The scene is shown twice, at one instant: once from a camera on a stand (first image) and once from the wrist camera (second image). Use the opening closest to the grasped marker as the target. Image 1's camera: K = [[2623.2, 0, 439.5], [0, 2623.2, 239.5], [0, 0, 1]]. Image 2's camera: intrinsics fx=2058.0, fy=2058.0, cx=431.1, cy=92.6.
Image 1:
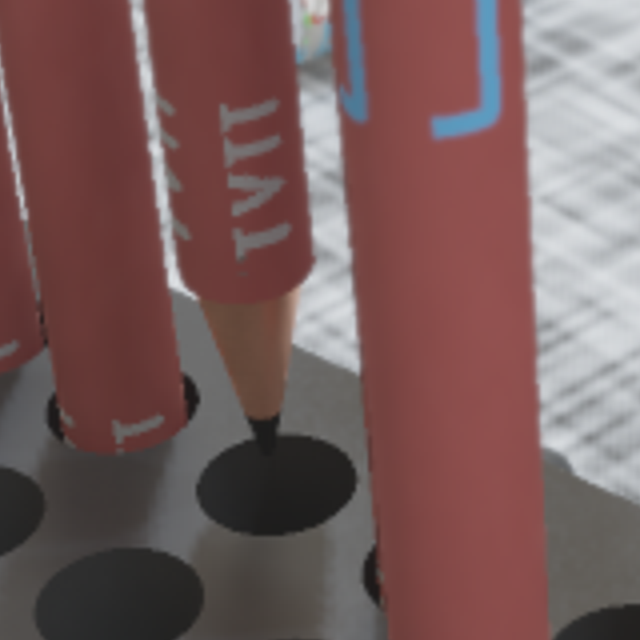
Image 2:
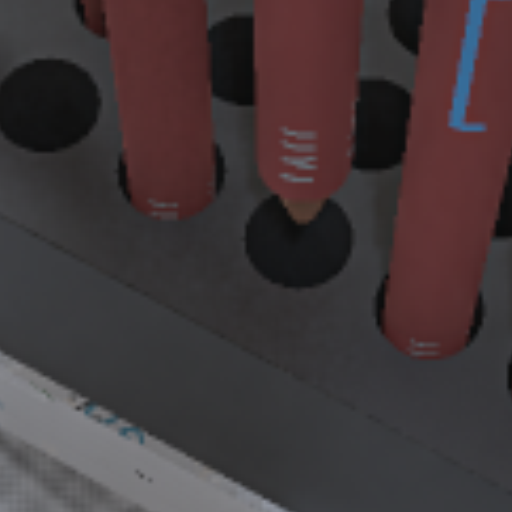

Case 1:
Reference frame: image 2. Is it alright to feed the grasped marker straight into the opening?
Yes. It's lined up and straight, so guide it straight in.
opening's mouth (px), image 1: (276, 483)
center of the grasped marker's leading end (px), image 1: (267, 451)
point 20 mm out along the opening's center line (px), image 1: (255, 299)
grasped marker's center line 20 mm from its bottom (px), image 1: (246, 264)
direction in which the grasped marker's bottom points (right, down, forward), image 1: [0.05, 0.83, 0.56]
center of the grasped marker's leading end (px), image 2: (302, 226)
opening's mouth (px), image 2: (298, 238)
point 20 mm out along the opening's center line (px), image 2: (300, 173)
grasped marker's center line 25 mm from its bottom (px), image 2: (305, 140)
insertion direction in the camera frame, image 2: [-0.07, 0.46, 0.88]
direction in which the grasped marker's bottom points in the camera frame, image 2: [-0.07, 0.47, 0.88]
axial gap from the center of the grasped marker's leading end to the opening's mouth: 3.7 mm
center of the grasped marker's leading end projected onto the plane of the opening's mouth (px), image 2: (302, 237)
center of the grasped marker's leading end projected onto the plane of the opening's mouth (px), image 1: (271, 484)
